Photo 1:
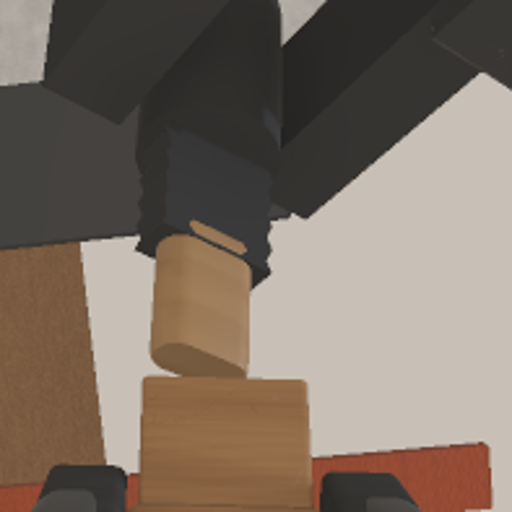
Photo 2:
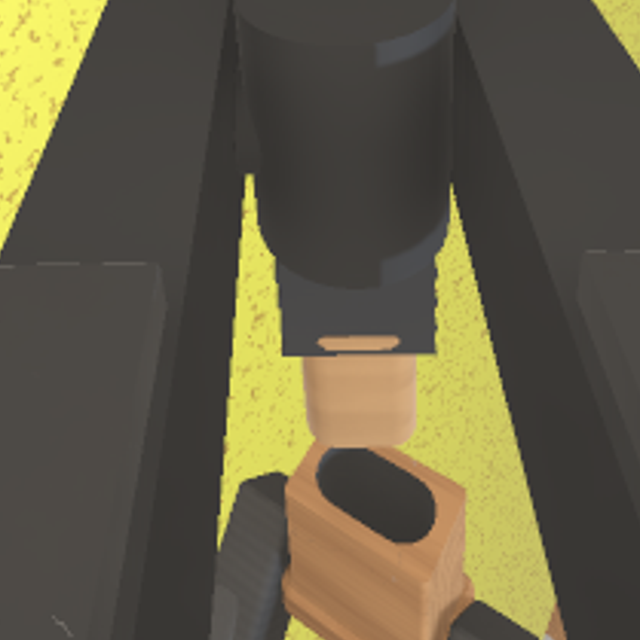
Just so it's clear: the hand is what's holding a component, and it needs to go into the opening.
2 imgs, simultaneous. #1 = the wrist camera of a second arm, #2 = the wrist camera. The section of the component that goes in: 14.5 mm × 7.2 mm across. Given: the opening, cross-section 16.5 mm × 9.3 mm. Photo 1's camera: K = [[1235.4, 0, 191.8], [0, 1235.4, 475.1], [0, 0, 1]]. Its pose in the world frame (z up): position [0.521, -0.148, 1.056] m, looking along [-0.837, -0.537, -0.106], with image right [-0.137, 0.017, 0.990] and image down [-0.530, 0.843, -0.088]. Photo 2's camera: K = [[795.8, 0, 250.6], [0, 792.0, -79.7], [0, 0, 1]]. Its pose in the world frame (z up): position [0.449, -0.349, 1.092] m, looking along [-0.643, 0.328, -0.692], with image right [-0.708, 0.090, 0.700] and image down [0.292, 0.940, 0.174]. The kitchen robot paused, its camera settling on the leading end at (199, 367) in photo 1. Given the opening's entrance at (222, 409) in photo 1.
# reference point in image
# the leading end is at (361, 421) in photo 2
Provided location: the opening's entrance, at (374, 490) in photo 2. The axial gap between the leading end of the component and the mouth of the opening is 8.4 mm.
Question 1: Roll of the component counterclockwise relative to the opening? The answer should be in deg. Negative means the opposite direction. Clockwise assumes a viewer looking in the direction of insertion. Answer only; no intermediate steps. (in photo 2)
32
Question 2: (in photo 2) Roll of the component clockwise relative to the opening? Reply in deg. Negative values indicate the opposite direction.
-32
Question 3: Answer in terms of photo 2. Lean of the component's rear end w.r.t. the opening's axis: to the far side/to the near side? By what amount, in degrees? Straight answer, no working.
Near side, 4 degrees
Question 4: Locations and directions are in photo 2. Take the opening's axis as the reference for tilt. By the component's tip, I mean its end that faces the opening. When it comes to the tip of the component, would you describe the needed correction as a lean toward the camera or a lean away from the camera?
Toward
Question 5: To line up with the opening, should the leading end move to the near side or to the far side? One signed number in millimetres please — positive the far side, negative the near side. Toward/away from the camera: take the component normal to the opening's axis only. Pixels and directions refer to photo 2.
-3.4
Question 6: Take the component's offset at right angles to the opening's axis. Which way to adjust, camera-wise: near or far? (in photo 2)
Near.
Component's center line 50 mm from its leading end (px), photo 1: (210, 95)
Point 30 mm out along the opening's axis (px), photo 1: (221, 236)
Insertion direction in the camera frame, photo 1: [-0.01, 0.85, -0.53]
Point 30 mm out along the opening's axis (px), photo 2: (370, 319)
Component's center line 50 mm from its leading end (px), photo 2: (347, 120)
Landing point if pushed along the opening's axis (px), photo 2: (362, 464)
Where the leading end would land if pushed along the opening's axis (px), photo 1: (198, 418)
